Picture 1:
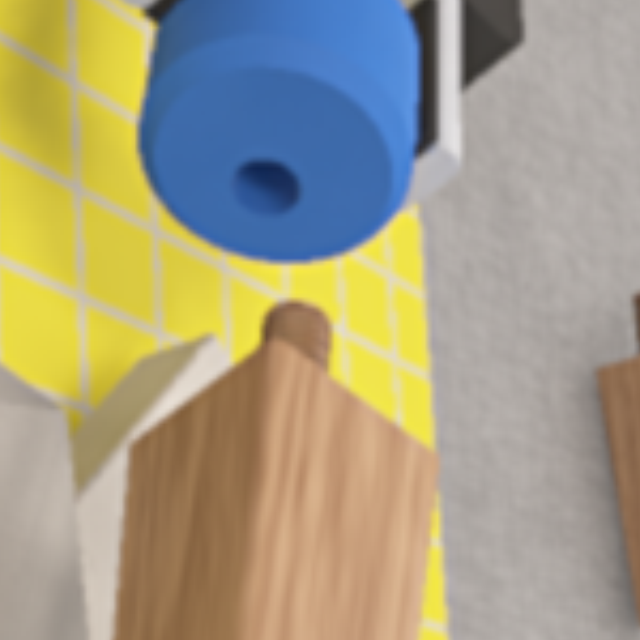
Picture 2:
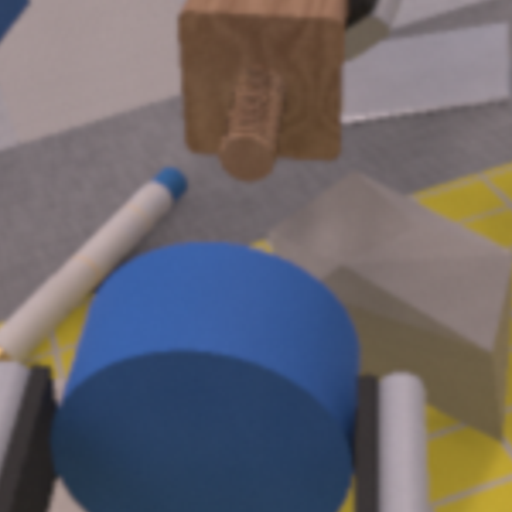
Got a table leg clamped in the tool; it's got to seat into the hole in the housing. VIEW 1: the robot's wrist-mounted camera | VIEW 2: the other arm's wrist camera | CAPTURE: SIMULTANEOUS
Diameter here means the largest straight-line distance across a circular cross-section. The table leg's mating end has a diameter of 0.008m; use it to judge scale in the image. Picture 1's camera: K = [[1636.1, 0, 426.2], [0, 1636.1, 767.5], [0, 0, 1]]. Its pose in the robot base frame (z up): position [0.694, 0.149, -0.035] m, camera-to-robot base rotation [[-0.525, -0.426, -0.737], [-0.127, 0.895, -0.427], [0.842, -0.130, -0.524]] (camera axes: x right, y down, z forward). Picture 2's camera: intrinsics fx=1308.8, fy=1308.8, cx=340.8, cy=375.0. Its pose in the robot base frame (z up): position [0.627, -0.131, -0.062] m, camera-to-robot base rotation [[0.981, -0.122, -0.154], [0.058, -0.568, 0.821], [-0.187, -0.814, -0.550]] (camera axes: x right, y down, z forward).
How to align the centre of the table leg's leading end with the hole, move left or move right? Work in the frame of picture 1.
Left

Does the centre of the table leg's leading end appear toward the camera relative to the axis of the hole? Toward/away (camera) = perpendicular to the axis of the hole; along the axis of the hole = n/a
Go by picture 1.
Yes
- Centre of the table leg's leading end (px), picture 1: x=297, y=324
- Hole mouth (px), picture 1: x=266, y=188
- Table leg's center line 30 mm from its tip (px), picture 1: x=275, y=540
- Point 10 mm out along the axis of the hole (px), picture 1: x=259, y=245
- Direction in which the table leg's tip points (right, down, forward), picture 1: [0.03, -0.86, 0.51]
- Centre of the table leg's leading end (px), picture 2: x=246, y=159
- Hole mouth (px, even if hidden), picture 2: x=217, y=356
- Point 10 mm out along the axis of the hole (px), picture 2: x=227, y=305
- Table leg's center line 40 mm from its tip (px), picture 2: x=276, y=20
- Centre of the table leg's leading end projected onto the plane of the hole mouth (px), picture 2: x=218, y=296
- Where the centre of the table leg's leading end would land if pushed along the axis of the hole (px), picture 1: x=316, y=141
